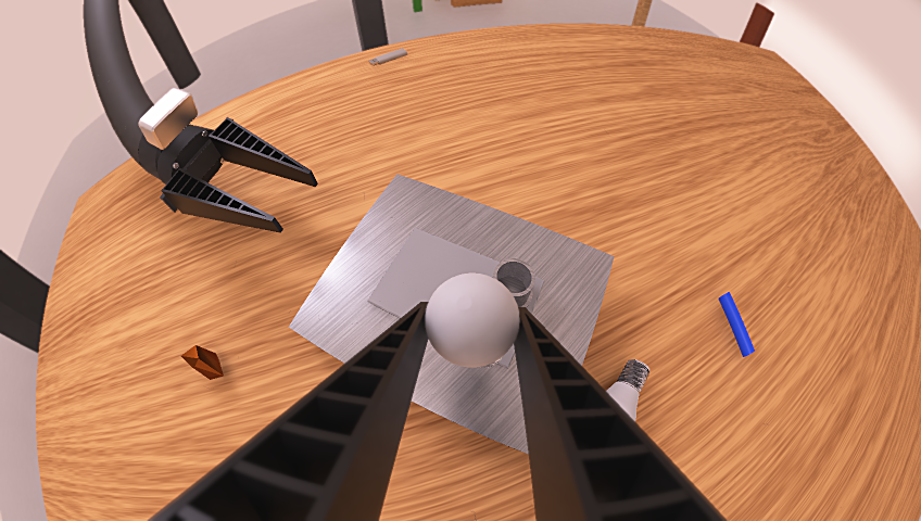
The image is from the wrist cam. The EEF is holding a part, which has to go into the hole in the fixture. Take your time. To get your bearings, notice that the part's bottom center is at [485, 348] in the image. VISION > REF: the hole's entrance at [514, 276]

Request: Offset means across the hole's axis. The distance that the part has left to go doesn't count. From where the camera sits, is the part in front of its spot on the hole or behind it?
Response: in front

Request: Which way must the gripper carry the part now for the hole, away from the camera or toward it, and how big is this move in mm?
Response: Away from the camera, 42.1 mm.

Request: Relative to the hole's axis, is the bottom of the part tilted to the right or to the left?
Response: right

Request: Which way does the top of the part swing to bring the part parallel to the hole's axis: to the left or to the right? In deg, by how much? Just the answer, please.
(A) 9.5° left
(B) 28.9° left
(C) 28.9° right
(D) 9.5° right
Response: D

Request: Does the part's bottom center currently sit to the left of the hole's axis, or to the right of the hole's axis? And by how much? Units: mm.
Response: 3.8 mm left

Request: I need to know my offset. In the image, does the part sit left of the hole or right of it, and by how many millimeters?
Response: Left of it, 3.8 mm
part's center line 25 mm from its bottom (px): [476, 330]
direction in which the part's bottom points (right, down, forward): [0.18, 0.49, 0.85]
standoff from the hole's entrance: 13.5 mm
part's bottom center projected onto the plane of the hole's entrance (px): [483, 355]
